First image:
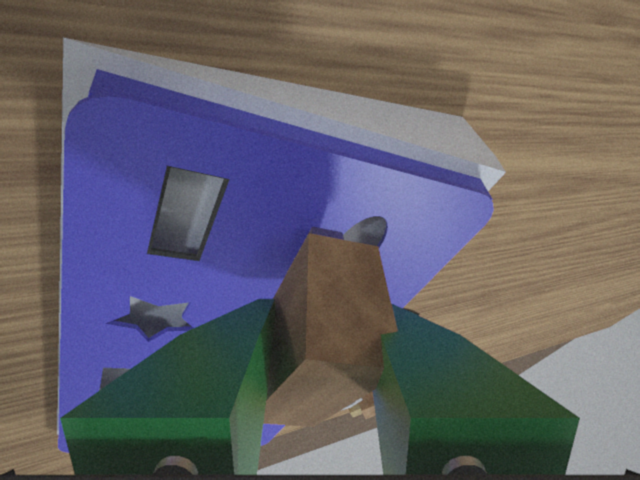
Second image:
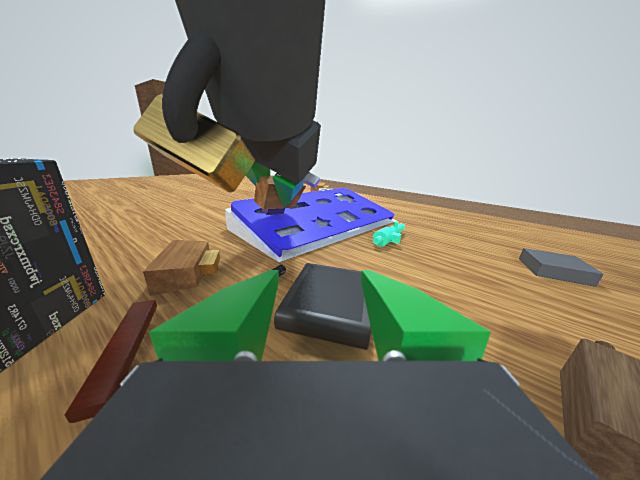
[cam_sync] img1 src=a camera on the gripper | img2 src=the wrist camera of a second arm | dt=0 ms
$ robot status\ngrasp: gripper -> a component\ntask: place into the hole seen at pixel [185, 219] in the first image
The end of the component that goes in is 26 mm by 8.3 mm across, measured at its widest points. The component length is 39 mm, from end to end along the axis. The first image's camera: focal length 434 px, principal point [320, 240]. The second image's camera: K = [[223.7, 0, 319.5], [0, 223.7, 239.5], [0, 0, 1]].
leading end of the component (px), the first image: [312, 253]
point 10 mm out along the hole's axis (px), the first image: [183, 250]
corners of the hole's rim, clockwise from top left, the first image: [170, 169], [224, 181], [196, 258], [150, 252]
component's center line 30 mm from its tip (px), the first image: [310, 361]
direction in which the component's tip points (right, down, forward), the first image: [0.00, -0.83, 0.56]
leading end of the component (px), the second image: [272, 212]
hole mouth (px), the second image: [289, 230]
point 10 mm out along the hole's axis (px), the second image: [291, 222]
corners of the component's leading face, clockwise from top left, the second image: [262, 211], [278, 210], [283, 213], [266, 215]
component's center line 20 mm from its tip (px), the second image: [278, 197]
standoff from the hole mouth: 4 mm
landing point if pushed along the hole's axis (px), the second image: [272, 215]
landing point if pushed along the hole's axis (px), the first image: [310, 242]
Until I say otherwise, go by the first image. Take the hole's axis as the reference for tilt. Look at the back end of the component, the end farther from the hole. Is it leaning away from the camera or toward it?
Away
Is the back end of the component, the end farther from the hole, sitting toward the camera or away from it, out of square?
Away from it
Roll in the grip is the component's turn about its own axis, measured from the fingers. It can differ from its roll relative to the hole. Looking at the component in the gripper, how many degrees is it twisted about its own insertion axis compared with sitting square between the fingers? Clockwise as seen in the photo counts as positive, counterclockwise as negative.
19°
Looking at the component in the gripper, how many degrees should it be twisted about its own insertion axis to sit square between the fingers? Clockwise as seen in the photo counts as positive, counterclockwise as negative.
-19°
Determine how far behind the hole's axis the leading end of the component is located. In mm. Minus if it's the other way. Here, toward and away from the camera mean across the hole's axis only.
+12
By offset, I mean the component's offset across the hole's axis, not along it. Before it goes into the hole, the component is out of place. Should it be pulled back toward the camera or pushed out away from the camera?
Pulled back
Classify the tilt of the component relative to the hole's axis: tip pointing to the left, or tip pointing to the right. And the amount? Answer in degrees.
right, 8°
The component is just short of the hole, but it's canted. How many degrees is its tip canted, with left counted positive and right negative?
-8°
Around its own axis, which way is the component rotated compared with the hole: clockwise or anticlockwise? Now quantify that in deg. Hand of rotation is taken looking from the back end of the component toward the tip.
anticlockwise, 6°
